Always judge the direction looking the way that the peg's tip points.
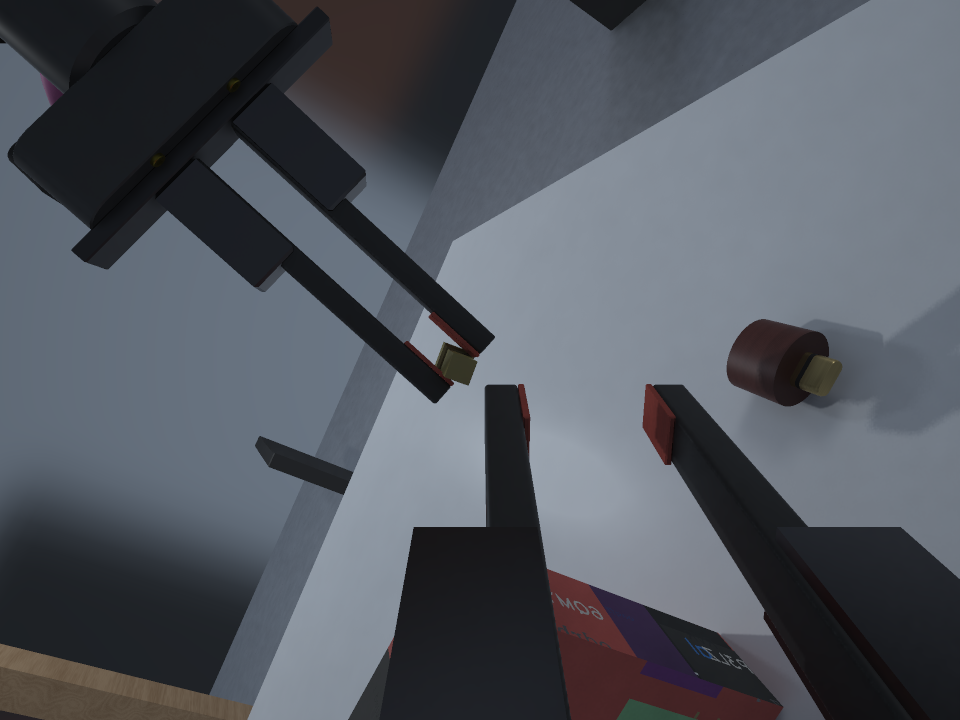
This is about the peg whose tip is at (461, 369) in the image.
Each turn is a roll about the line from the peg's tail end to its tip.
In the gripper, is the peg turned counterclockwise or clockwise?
Clockwise

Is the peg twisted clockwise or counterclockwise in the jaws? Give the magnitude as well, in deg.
22° clockwise
